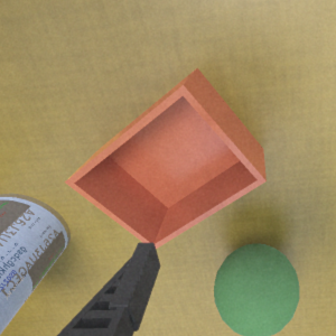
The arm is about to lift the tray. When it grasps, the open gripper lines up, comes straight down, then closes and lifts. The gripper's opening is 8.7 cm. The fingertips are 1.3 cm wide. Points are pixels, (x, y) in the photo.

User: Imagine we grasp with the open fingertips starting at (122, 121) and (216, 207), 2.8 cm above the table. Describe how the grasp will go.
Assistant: It's held firmly, and lifts cleanly.
